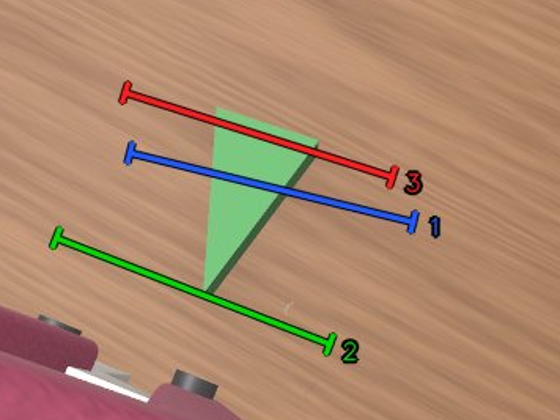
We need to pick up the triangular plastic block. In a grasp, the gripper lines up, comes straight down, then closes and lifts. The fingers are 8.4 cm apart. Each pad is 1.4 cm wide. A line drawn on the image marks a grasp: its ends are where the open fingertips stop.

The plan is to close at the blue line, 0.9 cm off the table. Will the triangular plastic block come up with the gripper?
Yes
